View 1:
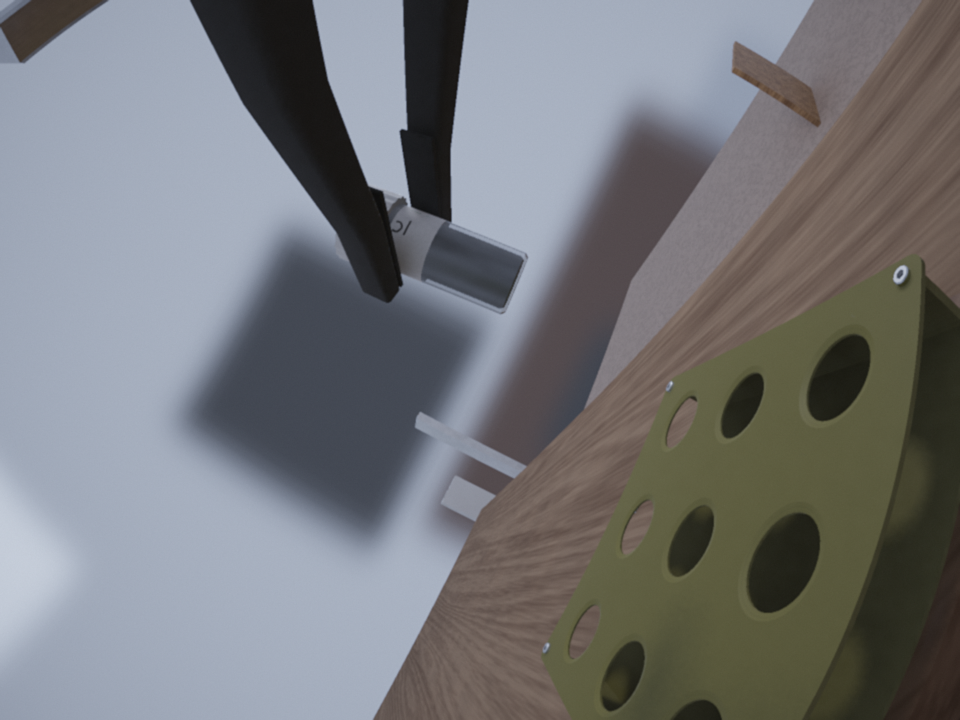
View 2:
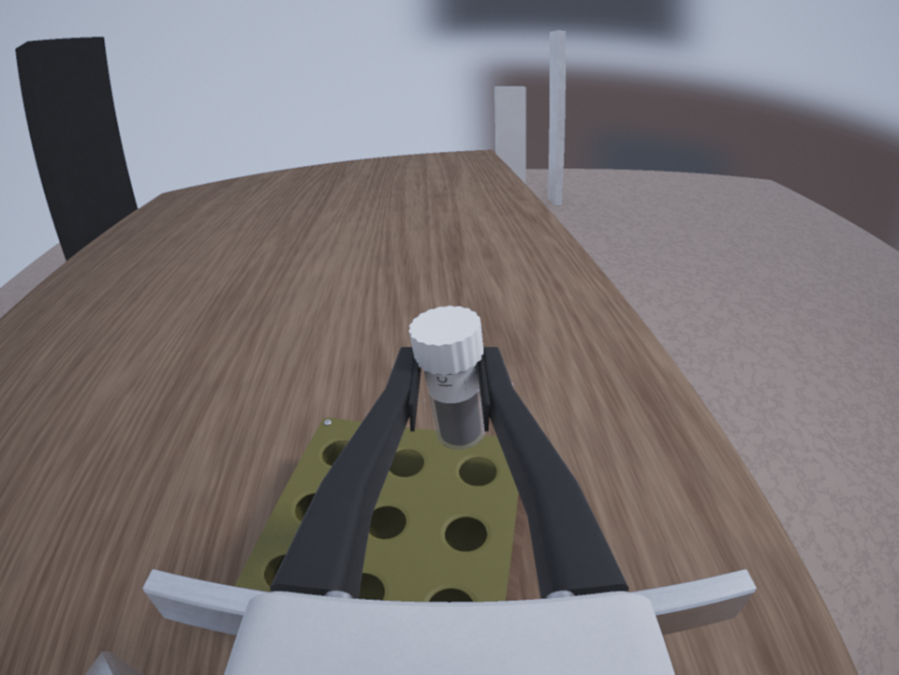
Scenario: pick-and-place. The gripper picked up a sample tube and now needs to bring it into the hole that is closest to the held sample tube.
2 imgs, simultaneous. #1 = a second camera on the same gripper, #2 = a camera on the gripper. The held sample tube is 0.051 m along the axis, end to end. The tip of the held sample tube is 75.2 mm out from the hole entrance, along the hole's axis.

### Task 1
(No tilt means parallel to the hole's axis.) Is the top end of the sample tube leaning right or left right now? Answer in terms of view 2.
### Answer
Left
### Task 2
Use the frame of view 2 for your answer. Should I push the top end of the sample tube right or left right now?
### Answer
Right
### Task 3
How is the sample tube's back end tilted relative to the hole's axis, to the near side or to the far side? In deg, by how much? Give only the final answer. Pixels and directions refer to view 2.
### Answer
0°
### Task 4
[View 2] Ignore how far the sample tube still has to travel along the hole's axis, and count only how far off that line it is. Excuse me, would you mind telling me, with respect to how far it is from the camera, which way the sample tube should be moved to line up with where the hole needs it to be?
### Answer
Farther from the camera
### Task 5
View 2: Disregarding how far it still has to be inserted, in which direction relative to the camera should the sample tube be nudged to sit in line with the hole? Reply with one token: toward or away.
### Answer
away
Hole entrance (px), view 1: (739, 404)
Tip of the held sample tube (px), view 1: (516, 285)
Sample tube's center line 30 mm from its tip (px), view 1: (418, 245)
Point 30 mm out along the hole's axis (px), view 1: (657, 358)
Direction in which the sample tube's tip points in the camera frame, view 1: [0.92, 0.39, -0.03]
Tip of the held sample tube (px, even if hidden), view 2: (461, 433)
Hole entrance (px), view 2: (465, 533)
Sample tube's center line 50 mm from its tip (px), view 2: (444, 326)
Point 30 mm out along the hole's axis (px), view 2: (464, 499)
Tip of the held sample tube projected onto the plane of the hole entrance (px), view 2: (465, 534)
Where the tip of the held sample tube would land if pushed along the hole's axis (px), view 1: (740, 404)
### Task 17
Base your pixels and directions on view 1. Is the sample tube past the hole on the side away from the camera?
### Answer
No
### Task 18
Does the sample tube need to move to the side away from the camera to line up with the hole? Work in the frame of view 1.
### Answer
Yes
